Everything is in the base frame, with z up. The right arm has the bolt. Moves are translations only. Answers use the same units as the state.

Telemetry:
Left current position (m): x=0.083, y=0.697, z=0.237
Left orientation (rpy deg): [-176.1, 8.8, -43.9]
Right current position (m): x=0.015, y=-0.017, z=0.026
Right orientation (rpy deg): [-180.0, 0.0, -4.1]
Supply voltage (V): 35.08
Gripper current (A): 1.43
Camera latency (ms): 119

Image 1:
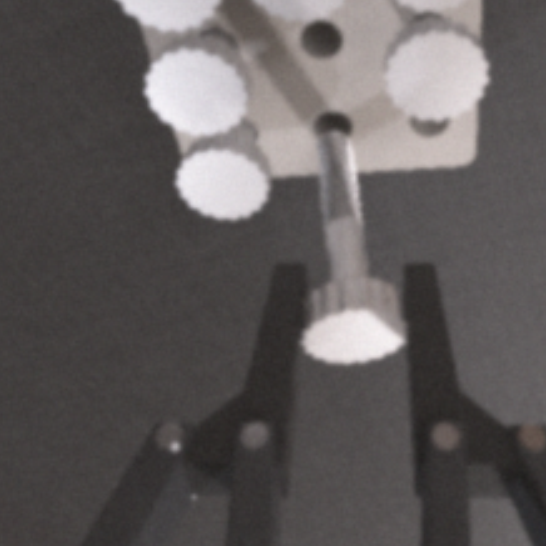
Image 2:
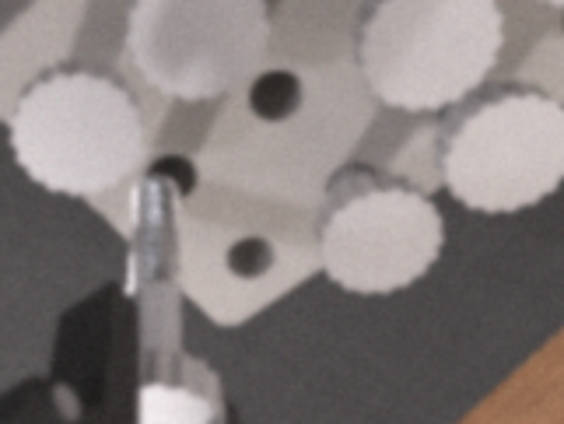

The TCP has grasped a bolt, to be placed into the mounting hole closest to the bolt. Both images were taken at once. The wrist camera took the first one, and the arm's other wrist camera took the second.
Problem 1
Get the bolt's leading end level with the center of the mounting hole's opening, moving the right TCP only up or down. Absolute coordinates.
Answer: x=0.015, y=-0.017, z=0.024
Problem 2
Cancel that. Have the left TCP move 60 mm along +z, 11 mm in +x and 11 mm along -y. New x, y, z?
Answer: x=0.094, y=0.686, z=0.297
